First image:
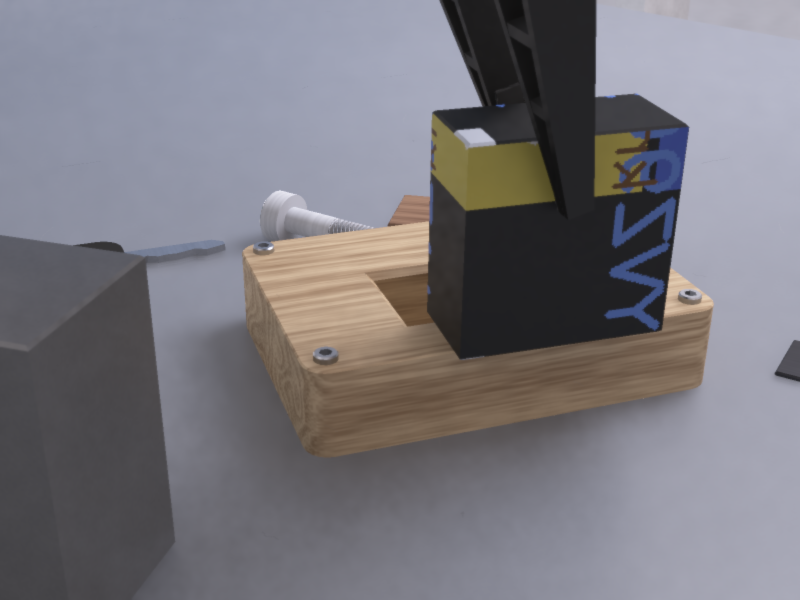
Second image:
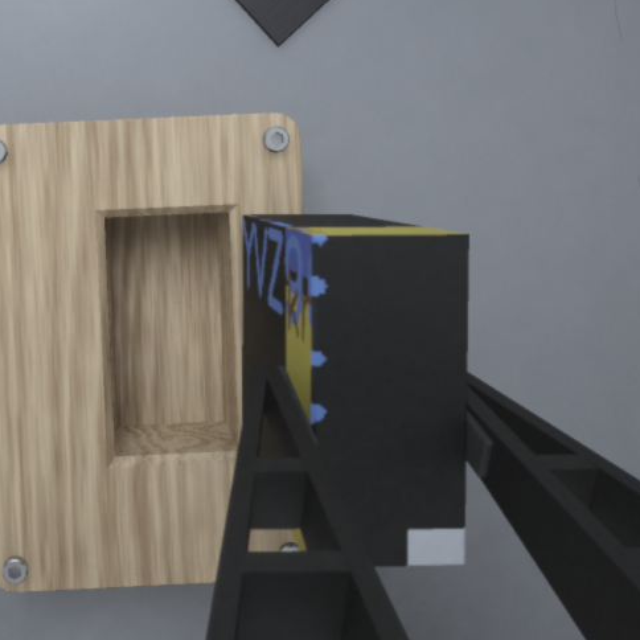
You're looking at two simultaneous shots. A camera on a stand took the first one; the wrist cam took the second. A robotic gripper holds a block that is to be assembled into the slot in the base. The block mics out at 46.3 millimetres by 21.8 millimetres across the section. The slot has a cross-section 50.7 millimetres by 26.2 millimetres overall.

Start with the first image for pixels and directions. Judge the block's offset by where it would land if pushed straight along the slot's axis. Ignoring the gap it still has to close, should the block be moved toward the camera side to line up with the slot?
No
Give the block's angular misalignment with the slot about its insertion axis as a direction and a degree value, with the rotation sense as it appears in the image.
clockwise 2 deg
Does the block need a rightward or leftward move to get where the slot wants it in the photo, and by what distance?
Leftward, 12.2 mm
